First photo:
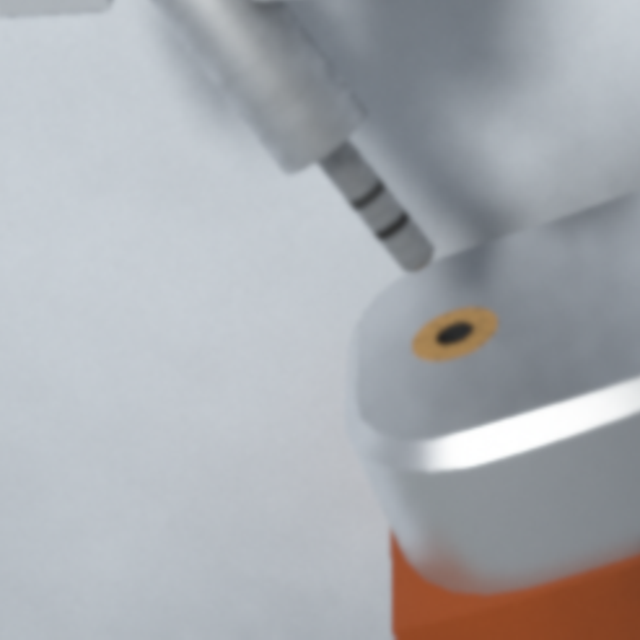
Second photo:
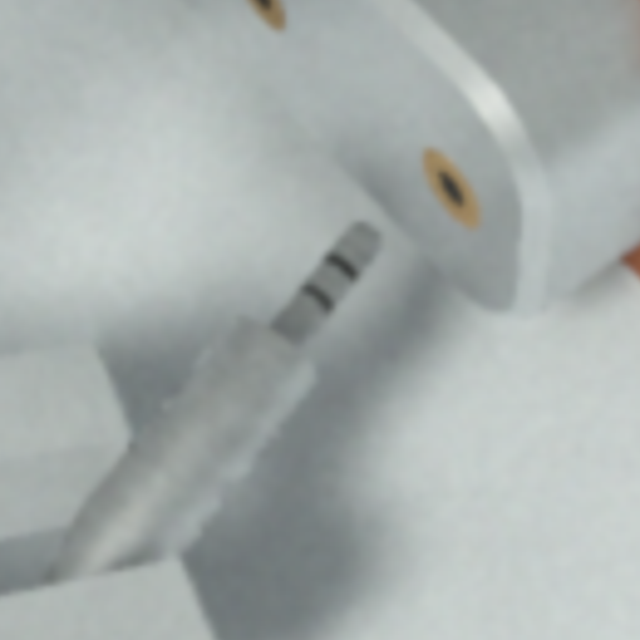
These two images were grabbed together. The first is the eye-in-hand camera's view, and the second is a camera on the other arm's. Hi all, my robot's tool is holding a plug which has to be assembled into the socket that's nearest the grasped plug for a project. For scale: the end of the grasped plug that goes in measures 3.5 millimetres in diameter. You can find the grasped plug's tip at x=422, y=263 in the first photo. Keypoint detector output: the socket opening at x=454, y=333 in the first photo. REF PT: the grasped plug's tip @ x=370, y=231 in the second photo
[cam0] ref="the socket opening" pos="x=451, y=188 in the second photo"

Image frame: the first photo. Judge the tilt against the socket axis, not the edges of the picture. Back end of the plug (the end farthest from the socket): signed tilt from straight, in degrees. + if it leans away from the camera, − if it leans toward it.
7°
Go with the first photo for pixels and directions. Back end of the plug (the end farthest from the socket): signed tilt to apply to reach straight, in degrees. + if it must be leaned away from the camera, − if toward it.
-7°
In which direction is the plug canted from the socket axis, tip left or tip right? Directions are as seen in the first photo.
right
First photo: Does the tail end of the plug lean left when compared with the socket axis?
yes
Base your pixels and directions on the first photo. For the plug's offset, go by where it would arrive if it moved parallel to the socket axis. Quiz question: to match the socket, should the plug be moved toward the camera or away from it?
Away from it
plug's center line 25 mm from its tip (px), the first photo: x=247, y=40
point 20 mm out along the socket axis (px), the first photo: x=382, y=150
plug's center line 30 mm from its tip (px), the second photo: x=157, y=499
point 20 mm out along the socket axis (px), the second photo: x=271, y=307
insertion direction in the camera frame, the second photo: [0.77, -0.51, 0.37]
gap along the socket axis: 9.3 mm
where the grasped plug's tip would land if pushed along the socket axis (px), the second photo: x=452, y=177
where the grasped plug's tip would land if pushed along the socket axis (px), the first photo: x=454, y=344
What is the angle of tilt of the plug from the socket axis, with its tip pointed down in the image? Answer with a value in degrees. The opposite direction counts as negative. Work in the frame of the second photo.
-17
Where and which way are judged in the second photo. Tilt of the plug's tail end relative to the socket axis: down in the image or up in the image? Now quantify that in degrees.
down, 17 degrees
